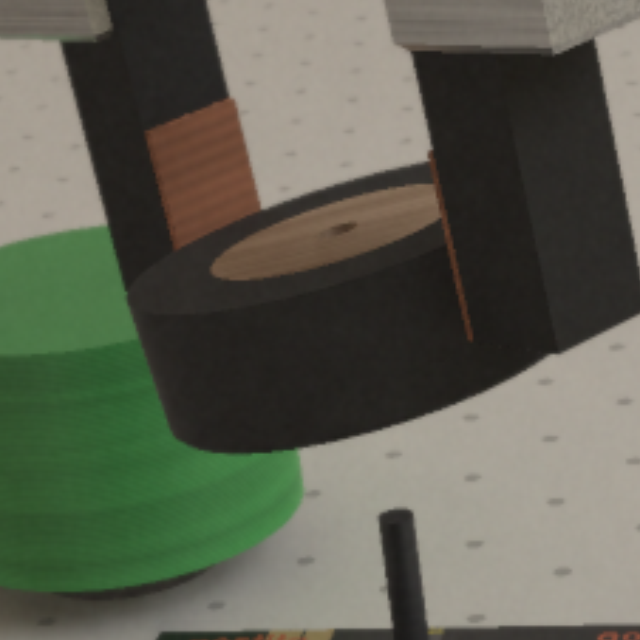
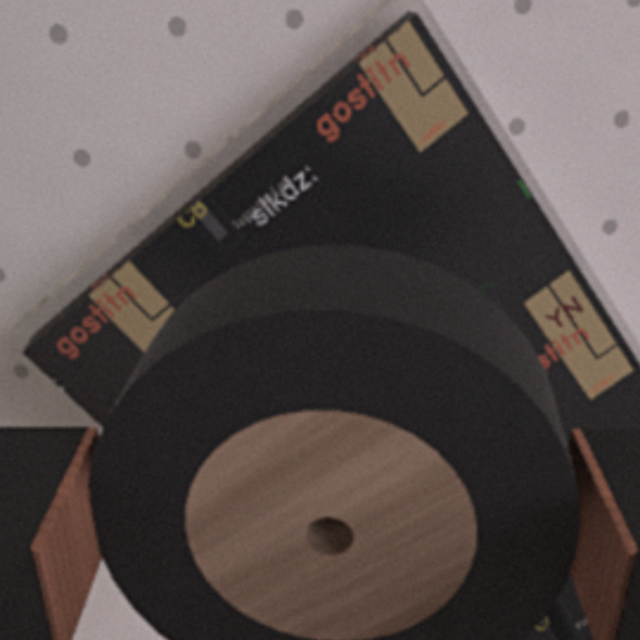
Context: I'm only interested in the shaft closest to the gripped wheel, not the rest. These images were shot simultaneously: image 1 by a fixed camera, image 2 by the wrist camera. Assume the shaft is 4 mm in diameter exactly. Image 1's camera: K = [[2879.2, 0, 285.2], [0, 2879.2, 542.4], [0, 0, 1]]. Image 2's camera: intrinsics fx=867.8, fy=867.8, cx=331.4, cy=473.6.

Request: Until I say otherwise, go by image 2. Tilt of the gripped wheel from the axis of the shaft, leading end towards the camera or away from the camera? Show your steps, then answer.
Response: Leading end at (341, 447)
10 mm back along its center line: (334, 499)
If it were straight, that would be at (351, 493)
The difference has a component of 2.8 px away from the camera
At about 8.15 px/mm, that's 2.8 / 8.15 = 0.3 mm
Its back end leans asin(0.3 / 10) = 2° that way, so its leading end points towards the camera
So: Towards
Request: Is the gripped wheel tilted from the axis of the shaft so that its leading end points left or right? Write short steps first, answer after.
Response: Leading end at (341, 447)
10 mm back along its center line: (334, 499)
If it were straight, that would be at (351, 493)
The difference has a component of 18.1 px left
At about 9.6 px/mm, that's 18.1 / 9.6 = 1.9 mm
Its back end leans asin(1.9 / 10) = 11° that way, so its leading end points right
So: Right
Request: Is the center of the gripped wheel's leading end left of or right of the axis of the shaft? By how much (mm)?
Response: Left, 4.3 mm
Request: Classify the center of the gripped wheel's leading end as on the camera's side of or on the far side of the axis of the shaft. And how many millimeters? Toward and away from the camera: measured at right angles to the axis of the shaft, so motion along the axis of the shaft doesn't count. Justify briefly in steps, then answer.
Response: Image 2: leading end at (341, 447), shaft at (371, 424)
Image 1: leading end at (379, 368), shaft at (395, 515)
Let g be the gap along the axis, d the offset away from image 2's camera, and s the offset to the right in image 2
s ≈ -4.3 mm
In image 2 it looks 1.6 mm out along the axis: 0.47 g + 0.88 d + 0.04 s = 1.6
In image 1 it looks 16.3 mm out along the axis: 0.92 g - 0.32 d - 0.25 s = 16.3
Solving: g = 14.5 mm, d = -5.8 mm
So: Camera's side, 5.8 mm
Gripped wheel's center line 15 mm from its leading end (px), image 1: (339, 240)
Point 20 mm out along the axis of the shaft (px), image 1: (374, 345)
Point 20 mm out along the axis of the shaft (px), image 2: (395, 504)
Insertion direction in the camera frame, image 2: [-0.09, -0.50, 0.86]
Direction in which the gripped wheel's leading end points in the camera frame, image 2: [0.08, -0.57, 0.82]
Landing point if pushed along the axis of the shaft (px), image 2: (329, 393)
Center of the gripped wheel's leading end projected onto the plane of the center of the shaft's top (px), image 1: (394, 490)
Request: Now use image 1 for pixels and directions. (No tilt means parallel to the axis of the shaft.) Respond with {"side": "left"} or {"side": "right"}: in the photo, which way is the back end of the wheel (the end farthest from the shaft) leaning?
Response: {"side": "left"}
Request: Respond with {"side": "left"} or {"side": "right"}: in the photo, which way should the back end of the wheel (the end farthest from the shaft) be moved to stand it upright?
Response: {"side": "right"}
